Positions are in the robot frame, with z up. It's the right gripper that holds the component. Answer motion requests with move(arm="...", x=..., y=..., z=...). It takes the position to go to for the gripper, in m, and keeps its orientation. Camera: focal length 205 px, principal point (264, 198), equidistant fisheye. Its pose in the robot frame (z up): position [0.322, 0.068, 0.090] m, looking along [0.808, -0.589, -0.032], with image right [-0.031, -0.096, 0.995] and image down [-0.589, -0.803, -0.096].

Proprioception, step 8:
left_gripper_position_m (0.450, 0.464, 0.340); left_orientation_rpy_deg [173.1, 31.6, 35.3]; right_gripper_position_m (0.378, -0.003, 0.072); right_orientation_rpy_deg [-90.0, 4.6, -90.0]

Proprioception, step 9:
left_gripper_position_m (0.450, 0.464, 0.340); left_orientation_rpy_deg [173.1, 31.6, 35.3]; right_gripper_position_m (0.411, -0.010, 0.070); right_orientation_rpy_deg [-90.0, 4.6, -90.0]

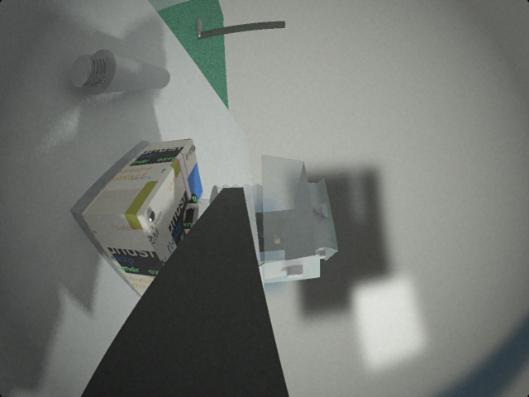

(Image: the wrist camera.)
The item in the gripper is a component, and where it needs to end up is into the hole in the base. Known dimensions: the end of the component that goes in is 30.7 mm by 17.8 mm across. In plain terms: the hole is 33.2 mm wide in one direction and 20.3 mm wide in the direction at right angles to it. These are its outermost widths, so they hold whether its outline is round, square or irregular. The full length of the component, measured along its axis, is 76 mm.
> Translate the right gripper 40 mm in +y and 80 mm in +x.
move(arm="right", x=0.491, y=0.030, z=0.070)
